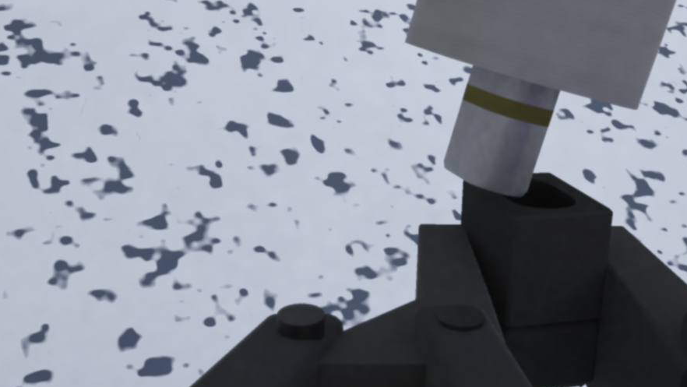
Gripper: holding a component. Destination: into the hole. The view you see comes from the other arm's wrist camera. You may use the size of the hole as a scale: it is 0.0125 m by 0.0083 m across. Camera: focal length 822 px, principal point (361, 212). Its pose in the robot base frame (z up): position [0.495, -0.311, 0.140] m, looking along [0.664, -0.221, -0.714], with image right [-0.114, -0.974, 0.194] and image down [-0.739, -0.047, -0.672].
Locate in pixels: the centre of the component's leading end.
(482, 180)
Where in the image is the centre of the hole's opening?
(534, 192)
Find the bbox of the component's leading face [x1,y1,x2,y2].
[444, 165, 522, 196]
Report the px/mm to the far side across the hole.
2.3
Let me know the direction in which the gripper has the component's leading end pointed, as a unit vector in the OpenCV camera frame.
[-0.27, 0.94, 0.23]
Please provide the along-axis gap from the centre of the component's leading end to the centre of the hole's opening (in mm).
3
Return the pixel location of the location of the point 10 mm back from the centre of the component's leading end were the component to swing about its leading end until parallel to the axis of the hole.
(487, 95)
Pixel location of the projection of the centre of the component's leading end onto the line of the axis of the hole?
(535, 169)
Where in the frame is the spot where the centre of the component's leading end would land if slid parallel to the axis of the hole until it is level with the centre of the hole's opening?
(481, 204)
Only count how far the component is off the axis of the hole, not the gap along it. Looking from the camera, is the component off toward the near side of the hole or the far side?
Near side
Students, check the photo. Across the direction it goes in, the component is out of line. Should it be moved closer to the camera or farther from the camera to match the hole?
Farther
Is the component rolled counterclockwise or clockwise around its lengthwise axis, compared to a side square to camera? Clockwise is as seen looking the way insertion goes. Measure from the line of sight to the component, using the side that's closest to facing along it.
counterclockwise
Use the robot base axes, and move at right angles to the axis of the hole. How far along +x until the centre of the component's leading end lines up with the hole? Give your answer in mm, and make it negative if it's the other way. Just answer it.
3
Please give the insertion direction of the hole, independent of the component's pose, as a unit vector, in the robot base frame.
[-0.49, -0.10, -0.87]
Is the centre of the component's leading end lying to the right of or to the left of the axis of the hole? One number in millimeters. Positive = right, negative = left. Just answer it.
-6
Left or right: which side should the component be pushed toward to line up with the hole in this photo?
right
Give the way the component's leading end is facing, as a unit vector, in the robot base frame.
[-0.51, 0.16, -0.85]
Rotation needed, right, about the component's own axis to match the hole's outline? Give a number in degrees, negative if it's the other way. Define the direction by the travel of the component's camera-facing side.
-7
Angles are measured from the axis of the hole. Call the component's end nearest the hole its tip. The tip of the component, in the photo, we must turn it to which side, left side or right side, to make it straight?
right
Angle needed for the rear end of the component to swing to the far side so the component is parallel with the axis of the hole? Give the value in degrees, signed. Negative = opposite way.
-8
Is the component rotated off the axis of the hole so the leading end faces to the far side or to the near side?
near side
